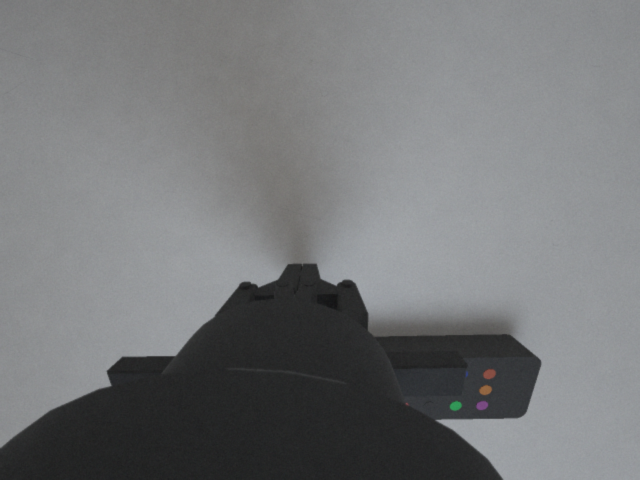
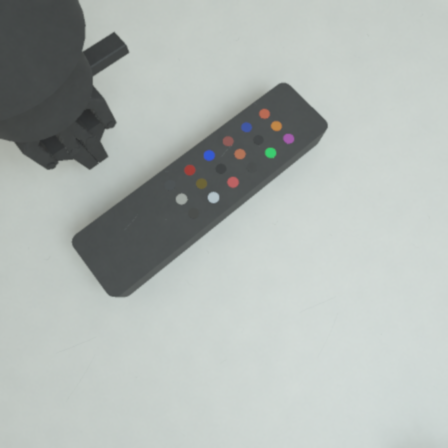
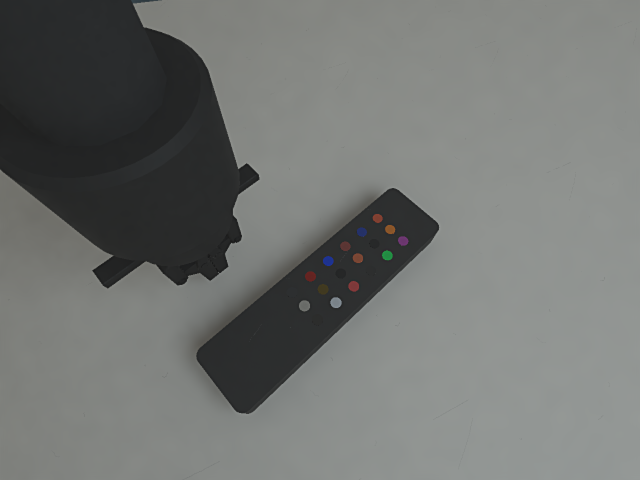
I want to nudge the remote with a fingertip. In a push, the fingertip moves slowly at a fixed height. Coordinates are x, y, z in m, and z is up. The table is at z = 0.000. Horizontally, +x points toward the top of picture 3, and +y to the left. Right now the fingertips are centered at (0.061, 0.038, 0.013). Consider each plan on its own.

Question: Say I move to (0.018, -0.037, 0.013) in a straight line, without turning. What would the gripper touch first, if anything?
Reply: The remote

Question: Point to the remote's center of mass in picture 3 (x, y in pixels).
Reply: (327, 289)

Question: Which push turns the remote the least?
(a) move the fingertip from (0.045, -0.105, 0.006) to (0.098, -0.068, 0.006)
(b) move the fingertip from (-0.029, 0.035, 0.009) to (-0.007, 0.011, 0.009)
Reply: (b)

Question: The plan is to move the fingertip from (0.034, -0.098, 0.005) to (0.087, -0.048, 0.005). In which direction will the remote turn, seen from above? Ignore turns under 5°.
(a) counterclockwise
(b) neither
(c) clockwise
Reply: a

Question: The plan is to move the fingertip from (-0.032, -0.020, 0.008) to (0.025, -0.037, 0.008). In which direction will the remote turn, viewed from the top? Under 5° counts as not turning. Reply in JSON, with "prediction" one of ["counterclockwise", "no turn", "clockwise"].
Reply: {"prediction": "clockwise"}

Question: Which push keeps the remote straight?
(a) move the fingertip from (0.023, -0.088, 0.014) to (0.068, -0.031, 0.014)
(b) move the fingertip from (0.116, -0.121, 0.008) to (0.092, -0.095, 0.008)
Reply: (b)

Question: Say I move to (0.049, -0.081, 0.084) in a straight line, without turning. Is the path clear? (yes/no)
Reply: yes

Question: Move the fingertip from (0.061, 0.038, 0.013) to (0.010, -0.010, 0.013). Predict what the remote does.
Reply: It slides, and turns counterclockwise by about 20° (seen from above).

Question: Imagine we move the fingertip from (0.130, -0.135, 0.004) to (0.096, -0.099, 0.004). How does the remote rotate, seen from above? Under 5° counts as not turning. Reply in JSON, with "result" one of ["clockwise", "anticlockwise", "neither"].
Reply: {"result": "neither"}

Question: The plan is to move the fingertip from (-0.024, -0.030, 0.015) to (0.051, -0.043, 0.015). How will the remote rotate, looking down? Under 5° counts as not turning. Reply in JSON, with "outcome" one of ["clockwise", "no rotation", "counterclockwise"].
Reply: {"outcome": "clockwise"}

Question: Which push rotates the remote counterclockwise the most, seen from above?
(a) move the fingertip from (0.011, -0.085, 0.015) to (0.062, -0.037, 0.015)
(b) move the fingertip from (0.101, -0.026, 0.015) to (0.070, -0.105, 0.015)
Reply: (a)

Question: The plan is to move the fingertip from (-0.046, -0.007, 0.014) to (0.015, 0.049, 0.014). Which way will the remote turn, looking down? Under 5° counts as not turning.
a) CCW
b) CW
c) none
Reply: b

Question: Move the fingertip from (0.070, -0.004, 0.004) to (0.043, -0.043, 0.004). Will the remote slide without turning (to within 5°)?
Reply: Yes.
